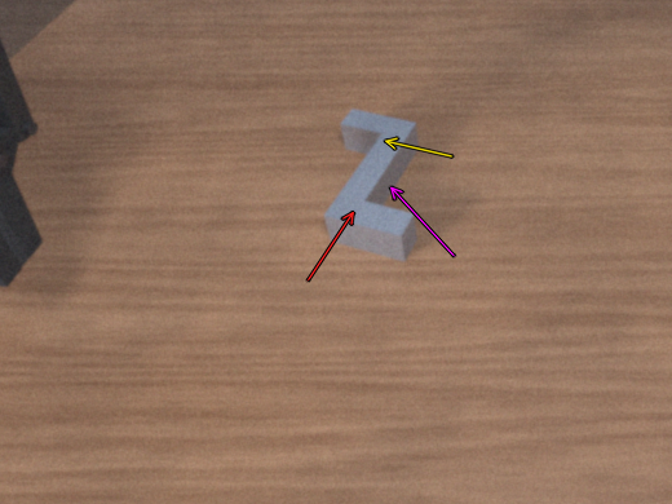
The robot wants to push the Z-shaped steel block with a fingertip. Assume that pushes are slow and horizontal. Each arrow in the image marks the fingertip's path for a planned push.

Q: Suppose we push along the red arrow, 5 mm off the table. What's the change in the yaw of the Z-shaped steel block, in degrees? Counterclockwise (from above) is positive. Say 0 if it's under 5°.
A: 0
